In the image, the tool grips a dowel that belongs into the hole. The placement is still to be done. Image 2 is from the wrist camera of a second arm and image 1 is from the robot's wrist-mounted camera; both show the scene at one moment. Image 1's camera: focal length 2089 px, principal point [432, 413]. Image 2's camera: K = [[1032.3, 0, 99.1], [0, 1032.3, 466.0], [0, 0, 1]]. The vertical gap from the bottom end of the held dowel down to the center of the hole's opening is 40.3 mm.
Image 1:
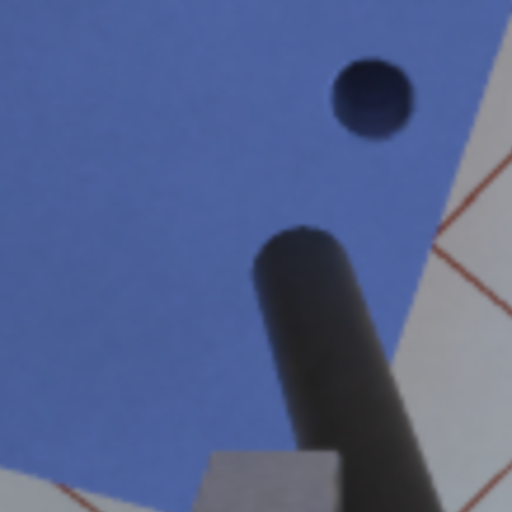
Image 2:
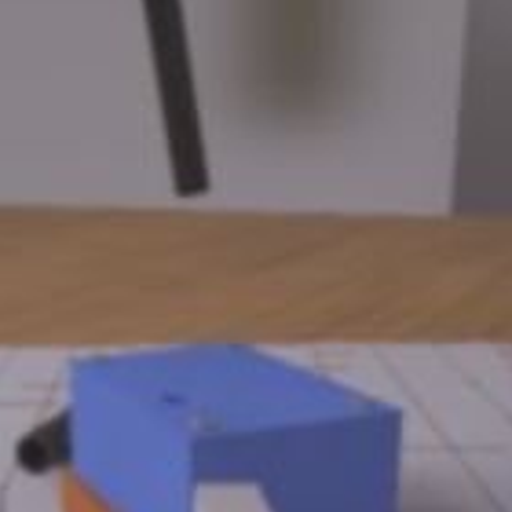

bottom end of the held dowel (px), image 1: [301, 272]
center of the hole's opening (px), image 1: [370, 99]
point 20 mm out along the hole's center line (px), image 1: [364, 175]
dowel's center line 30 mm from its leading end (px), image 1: [369, 485]
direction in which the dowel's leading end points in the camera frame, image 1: [-0.18, -0.46, 0.87]
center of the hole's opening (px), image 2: [179, 399]
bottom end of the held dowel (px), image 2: [193, 193]
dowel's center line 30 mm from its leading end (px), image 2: [166, 27]
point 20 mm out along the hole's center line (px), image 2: [179, 300]
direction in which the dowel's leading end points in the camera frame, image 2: [0.20, 0.90, 0.39]
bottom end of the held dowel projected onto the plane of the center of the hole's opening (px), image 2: [193, 395]
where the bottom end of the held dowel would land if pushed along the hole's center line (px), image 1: [327, 100]
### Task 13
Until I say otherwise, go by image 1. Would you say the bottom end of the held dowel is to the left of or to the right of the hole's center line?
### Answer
left
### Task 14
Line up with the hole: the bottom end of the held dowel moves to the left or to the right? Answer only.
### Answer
right
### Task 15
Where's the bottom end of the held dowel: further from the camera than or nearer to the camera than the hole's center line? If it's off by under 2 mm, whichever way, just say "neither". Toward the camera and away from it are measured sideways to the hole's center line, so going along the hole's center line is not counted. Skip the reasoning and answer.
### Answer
neither
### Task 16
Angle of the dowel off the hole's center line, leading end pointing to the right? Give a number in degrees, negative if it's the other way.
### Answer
-10.8
